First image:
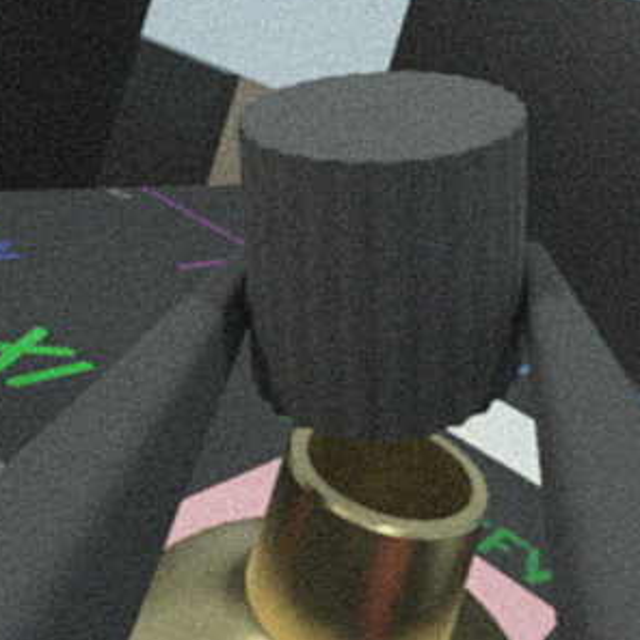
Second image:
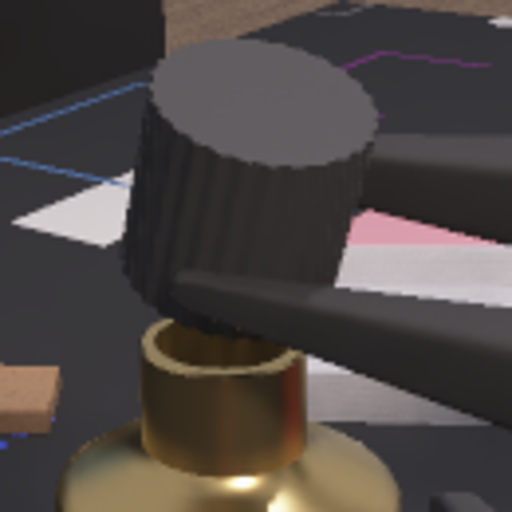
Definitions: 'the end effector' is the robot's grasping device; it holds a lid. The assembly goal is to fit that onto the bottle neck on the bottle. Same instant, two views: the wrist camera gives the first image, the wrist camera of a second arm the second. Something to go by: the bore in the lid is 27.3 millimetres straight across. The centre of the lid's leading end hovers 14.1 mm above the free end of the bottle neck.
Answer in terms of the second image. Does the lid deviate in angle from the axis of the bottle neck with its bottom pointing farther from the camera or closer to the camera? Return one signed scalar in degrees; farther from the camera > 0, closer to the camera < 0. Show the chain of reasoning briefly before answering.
If it were straight, the lid would be seen about 69° from end-on
It's seen about 52° from end-on
Its back end leans 69 - 52 = 17° closer to the camera, so its bottom points farther from the camera
Answer: 17
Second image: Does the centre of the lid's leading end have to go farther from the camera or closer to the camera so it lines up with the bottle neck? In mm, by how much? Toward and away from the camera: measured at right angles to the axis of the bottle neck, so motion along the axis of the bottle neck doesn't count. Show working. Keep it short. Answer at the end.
The second image: bottom at [226, 267], bottle neck at [222, 340]
The first image: bottom at [389, 351], bottle neck at [390, 464]
Let g be the gap along the axis, d the offset away from the second image's camera, and s the offset to the right in the second image
s ≈ 0.8 mm
In the second image it looks 11.1 mm out along the axis: 0.92 g + 0.4 d = 11.1
In the first image it looks -4.3 mm across the axis (right is positive): 0.99 d + 0.15 s = -4.3
Solving: g = 14.0 mm, d = -4.5 mm
Answer: Farther, 4.5 mm
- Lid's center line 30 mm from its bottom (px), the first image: [384, 121]
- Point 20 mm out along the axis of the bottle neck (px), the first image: [437, 312]
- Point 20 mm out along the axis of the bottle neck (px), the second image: [220, 221]
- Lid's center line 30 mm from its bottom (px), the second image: [261, 107]
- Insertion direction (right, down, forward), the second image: [0.05, 0.97, 0.25]
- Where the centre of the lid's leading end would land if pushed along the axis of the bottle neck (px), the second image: [227, 352]
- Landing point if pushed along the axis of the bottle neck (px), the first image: [356, 459]
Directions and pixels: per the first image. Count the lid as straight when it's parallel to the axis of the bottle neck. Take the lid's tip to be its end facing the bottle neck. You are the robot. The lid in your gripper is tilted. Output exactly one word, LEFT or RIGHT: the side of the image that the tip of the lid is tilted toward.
RIGHT
